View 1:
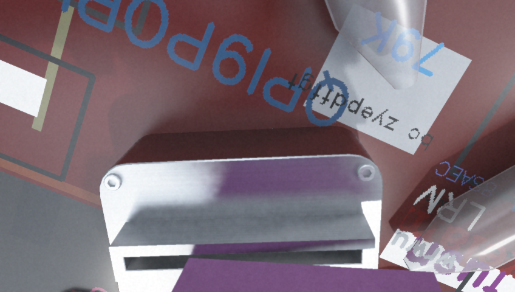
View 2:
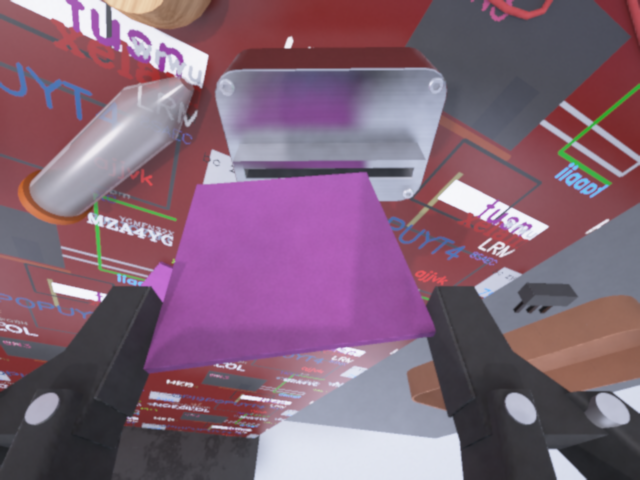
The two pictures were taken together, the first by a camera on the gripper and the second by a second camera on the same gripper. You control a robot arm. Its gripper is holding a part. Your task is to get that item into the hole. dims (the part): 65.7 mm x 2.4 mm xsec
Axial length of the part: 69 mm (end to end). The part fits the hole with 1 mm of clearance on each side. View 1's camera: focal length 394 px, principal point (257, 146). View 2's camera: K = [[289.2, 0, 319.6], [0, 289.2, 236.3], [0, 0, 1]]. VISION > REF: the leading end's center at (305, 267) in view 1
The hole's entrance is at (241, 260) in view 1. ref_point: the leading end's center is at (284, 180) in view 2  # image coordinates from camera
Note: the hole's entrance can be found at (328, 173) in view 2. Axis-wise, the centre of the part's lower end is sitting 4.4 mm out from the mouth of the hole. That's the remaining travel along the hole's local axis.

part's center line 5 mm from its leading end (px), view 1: (304, 279)
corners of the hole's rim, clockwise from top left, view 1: (123, 257), (362, 250), (361, 263), (125, 270)
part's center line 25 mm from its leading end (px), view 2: (287, 223)
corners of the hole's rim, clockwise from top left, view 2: (243, 169), (414, 168), (412, 177), (245, 178)
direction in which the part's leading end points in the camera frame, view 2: [-0.13, -0.70, 0.70]
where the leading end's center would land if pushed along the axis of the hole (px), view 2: (285, 174)
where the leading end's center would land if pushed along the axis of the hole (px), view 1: (304, 258)

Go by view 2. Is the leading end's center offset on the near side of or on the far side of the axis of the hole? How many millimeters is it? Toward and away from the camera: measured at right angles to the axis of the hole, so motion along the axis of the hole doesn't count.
2 mm to the far side

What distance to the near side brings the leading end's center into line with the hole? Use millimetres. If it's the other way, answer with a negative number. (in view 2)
2

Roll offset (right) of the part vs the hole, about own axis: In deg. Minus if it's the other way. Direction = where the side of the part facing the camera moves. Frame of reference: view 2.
0

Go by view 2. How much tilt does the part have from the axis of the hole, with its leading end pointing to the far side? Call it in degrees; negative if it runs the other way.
1

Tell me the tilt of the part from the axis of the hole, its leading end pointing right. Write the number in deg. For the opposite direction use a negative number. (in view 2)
-7

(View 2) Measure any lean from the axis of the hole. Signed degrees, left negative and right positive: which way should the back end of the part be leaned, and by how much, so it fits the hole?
-7°

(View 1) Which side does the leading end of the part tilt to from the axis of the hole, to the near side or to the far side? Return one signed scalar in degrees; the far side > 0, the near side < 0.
0
